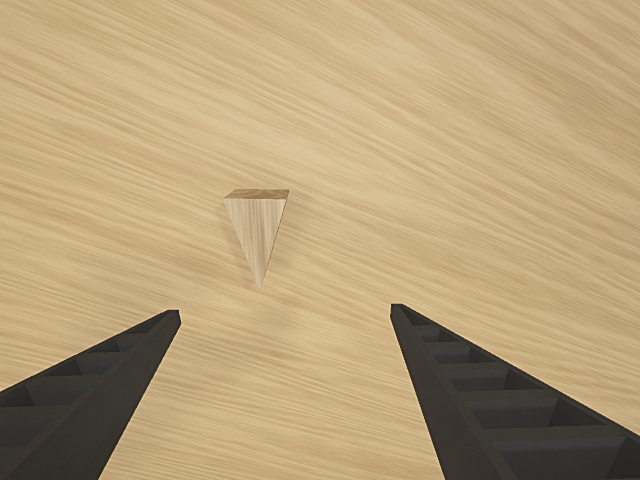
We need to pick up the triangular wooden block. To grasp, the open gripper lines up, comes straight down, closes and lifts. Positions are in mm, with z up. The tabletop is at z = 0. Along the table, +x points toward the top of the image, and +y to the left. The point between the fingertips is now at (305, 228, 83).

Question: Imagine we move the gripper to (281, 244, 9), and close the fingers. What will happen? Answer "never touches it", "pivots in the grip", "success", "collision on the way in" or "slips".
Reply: success
